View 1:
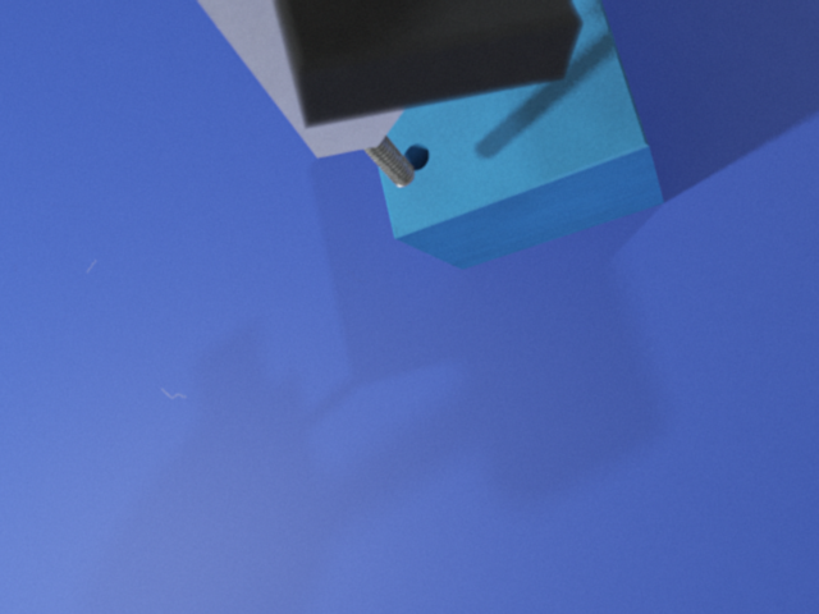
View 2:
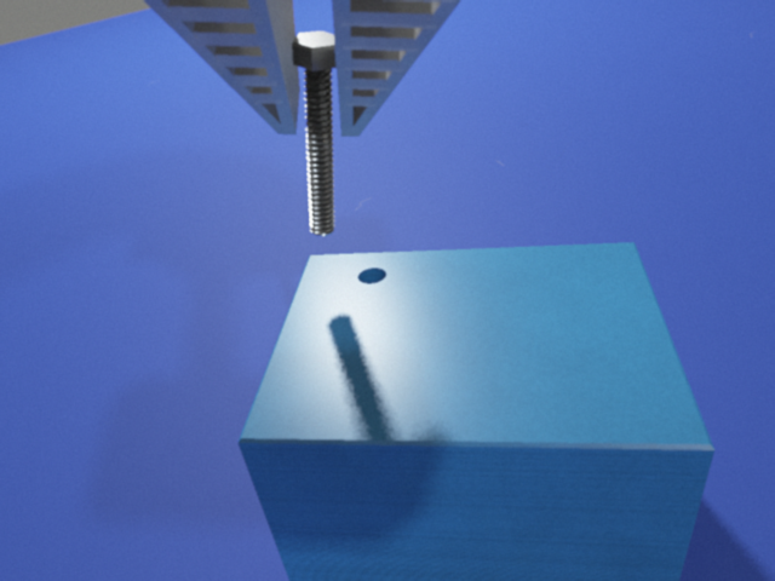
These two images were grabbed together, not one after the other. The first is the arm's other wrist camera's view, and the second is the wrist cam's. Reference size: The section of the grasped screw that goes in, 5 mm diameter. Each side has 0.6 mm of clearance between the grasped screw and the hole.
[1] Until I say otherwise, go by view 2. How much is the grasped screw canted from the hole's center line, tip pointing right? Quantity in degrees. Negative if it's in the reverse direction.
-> -8
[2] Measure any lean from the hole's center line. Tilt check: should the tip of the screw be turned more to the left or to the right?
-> right
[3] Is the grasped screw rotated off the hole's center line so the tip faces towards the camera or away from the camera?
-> away
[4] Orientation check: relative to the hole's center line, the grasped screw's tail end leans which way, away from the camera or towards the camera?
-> towards
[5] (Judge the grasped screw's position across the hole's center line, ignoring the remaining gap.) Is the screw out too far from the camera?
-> Yes
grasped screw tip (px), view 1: (404, 176)
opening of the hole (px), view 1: (416, 157)
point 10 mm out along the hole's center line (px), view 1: (397, 142)
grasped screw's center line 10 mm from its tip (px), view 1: (383, 152)
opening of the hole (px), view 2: (372, 275)
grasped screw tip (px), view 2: (322, 229)
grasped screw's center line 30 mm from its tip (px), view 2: (318, 84)
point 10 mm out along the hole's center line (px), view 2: (365, 234)
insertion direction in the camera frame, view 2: [0.13, 0.81, 0.57]
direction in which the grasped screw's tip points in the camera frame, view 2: [-0.03, 0.76, 0.65]
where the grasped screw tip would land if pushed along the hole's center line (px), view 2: (332, 278)
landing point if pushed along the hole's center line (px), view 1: (427, 191)
